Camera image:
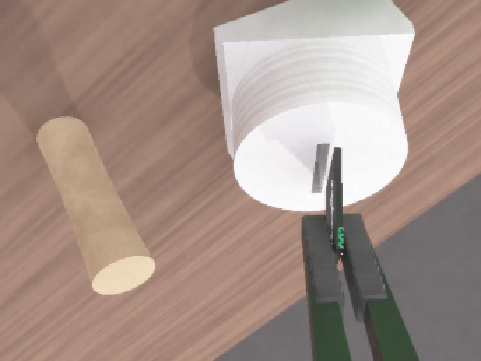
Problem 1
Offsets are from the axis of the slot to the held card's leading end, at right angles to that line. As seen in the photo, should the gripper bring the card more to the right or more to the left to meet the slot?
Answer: It should bring it more to the left.
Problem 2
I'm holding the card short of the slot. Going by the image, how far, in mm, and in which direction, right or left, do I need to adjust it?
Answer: 4 mm, left
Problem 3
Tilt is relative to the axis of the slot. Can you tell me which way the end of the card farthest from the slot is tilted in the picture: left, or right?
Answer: Left
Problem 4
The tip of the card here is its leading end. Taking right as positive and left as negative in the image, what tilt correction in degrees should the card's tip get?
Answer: -6°
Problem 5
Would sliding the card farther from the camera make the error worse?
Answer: No
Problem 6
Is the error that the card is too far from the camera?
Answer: No
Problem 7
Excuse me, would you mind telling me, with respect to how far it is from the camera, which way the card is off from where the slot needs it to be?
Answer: Too near the camera
